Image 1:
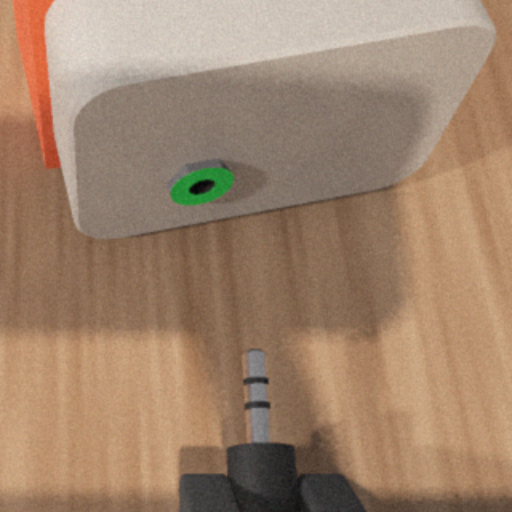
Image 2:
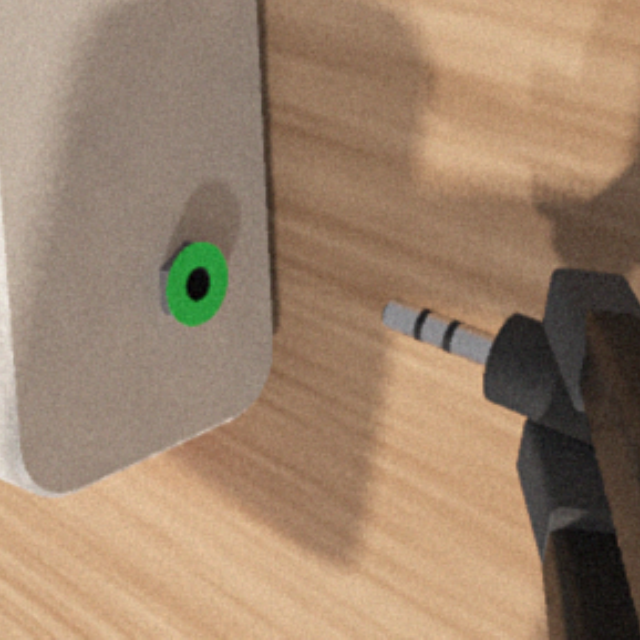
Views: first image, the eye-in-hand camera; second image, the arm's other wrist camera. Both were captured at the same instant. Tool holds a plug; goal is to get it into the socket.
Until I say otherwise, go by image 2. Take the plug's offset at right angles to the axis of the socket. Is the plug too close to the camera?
No.
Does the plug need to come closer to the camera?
Yes.
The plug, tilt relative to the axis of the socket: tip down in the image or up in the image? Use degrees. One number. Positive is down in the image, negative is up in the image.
-9
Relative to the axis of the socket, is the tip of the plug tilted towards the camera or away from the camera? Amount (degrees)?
towards, 10°
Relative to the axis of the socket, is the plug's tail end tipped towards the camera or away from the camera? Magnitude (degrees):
away, 10°
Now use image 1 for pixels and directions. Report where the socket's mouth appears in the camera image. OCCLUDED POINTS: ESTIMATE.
[201, 187]
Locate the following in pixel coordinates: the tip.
[254, 351]
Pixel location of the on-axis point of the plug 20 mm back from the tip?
[263, 492]
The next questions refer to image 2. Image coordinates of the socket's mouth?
[198, 284]
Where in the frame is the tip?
[388, 311]
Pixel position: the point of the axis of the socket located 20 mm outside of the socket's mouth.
[324, 311]
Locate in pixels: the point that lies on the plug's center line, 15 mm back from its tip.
[513, 360]
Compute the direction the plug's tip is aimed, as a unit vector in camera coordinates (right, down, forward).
[-0.82, -0.24, 0.51]
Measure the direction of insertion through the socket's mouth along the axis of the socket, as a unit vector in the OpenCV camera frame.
[-0.77, -0.05, 0.63]
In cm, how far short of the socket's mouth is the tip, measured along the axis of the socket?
2.7 cm
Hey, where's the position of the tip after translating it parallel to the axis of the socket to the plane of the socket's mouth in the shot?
[209, 274]
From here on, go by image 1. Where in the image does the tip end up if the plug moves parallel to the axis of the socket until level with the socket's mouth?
[205, 193]
